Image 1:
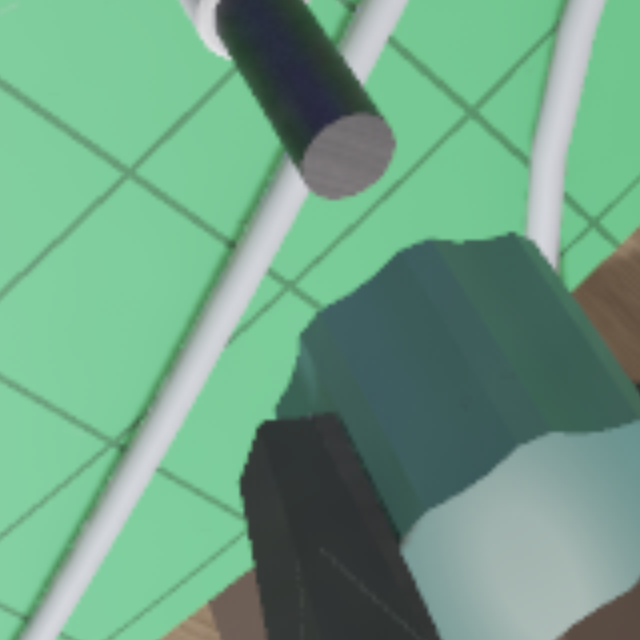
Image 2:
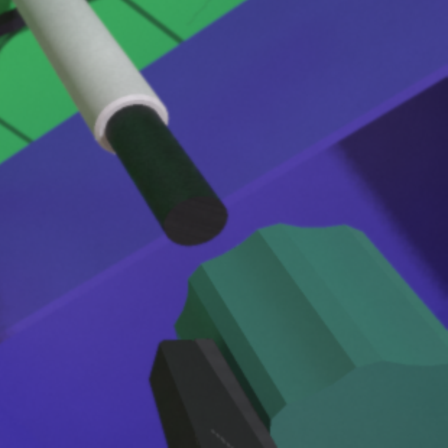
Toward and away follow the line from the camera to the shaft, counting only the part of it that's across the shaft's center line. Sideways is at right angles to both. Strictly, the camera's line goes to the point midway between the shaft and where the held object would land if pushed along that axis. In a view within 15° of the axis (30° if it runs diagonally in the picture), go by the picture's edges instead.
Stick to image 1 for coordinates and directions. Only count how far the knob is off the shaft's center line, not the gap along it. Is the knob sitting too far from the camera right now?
Yes
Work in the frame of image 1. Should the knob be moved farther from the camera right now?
No
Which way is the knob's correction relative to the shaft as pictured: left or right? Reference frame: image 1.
Right
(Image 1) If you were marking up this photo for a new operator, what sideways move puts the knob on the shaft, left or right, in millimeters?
Right, 3.0 mm
